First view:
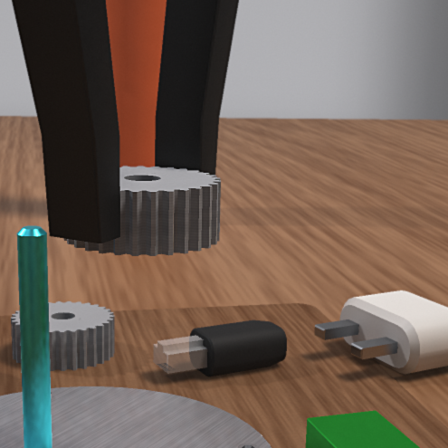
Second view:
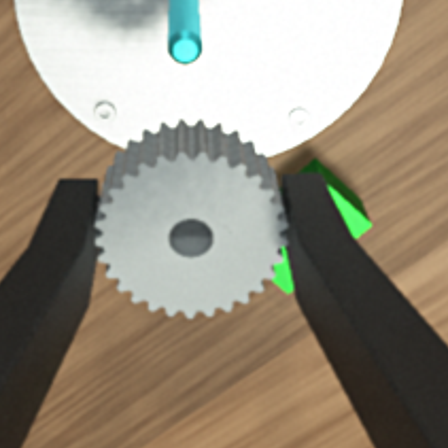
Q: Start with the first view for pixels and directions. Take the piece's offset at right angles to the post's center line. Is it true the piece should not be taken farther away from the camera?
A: No
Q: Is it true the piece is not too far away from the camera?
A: Yes
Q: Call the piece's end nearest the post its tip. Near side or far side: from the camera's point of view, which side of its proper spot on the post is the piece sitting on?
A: Near side
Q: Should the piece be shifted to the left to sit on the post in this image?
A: Yes
